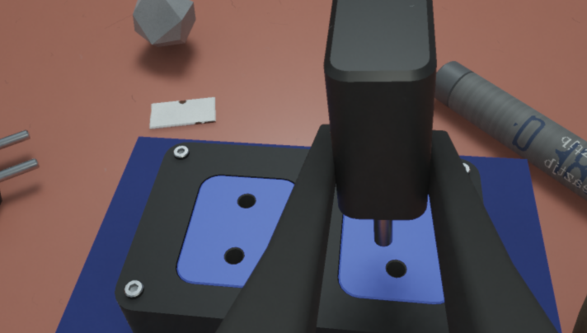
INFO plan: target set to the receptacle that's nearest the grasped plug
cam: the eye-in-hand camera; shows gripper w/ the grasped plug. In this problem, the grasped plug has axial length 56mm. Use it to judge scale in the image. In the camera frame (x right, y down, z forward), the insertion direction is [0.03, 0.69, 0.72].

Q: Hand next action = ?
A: Tilt the grasped plug's tail end 4.3° right, pivoting on its tip. Shift the grasped plug 4.1 mm right and 6.1 mm away from the camera. Then push it straight in.

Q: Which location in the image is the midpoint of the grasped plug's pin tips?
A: [384, 207]

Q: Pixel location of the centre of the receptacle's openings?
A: [396, 238]

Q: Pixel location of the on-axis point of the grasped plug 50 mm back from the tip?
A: [381, 40]

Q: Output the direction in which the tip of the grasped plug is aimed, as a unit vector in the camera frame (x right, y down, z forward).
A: [0.11, 0.70, 0.71]

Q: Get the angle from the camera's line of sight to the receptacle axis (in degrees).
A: 35.3°

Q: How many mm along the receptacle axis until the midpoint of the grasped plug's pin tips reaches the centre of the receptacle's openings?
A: 20.7 mm

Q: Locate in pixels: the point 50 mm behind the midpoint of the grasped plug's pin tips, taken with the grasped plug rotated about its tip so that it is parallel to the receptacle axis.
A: [402, 40]

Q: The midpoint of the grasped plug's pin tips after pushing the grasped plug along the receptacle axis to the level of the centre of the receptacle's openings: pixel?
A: [379, 255]
